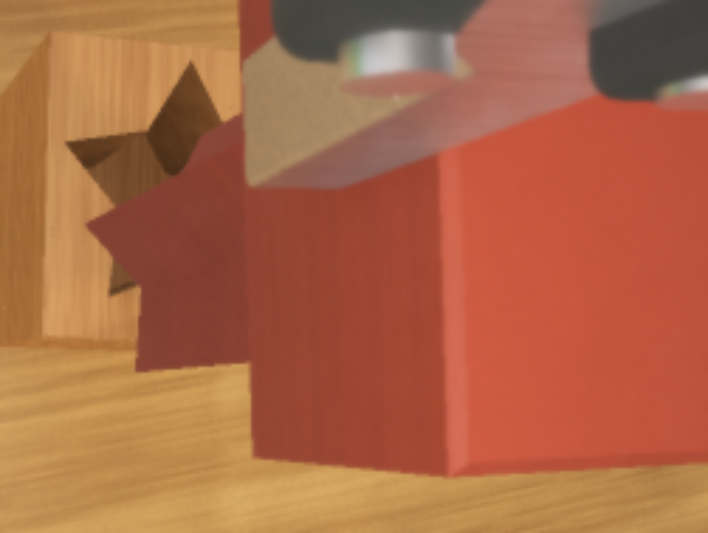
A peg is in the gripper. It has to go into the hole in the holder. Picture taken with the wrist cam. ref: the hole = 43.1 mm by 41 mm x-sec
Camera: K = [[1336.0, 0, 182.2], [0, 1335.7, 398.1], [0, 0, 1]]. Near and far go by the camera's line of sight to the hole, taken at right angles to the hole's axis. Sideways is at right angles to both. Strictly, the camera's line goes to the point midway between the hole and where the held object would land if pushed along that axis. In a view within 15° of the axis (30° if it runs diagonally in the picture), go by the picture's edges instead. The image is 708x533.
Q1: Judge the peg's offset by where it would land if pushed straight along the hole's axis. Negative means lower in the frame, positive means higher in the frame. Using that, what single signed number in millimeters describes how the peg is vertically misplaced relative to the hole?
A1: -12.1 mm
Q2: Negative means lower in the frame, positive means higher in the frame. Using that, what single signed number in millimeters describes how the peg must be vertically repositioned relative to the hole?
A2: +12.1 mm
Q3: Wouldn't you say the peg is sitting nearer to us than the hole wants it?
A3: Yes
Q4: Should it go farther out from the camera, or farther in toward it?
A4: Farther out from the camera, 5.5 mm.
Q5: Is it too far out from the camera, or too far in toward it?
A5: Too far in toward the camera, 5.5 mm.
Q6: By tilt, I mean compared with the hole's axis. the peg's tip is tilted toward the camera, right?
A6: yes
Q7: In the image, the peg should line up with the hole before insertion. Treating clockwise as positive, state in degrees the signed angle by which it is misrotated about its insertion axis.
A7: -3°
